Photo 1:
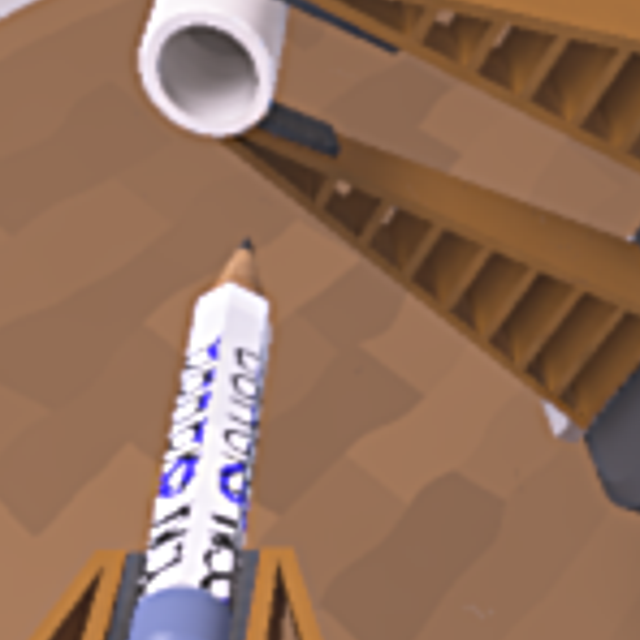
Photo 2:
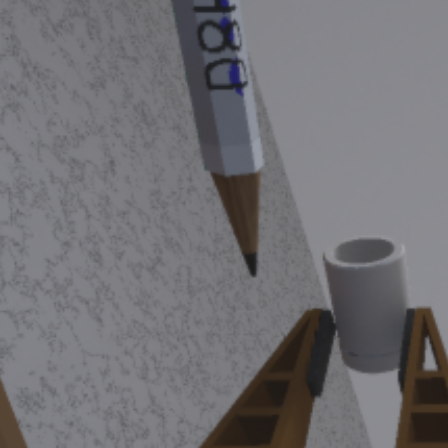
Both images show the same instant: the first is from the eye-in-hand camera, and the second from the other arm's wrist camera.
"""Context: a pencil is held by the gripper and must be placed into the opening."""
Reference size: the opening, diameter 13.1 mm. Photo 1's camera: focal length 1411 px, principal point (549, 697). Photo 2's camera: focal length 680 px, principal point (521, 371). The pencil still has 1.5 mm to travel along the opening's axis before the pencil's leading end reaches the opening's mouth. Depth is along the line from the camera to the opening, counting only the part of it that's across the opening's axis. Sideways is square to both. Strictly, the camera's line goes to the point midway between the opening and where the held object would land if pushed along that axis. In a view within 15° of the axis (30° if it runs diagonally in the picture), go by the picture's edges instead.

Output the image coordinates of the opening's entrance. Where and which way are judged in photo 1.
(207, 74)
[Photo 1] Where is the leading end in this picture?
(247, 241)
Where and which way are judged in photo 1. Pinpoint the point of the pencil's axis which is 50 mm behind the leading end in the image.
(214, 443)
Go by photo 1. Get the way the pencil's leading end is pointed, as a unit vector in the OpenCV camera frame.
[-0.07, -0.71, 0.71]
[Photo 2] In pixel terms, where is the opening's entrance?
(363, 250)
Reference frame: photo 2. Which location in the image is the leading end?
(253, 275)
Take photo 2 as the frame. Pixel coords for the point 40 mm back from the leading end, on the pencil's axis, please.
(214, 50)
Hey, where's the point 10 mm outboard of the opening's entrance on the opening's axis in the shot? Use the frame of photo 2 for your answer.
(356, 205)
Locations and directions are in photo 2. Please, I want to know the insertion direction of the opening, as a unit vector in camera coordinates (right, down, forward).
[0.01, 0.83, 0.56]
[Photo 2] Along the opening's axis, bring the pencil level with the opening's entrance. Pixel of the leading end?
(255, 282)
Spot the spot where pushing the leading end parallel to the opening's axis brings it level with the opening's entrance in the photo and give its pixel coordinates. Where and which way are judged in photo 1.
(248, 236)
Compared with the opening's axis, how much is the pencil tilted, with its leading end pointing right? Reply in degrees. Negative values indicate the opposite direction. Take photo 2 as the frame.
-4
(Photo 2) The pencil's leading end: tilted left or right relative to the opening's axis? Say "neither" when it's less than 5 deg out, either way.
neither
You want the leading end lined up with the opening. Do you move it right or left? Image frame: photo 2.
Right
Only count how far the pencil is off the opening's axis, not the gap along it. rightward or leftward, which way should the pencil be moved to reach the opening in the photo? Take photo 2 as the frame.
rightward
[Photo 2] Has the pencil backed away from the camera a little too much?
No
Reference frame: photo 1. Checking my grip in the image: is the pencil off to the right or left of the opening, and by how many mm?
Right, 10 mm
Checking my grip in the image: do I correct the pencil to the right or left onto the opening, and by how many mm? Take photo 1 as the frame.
Left, 10 mm
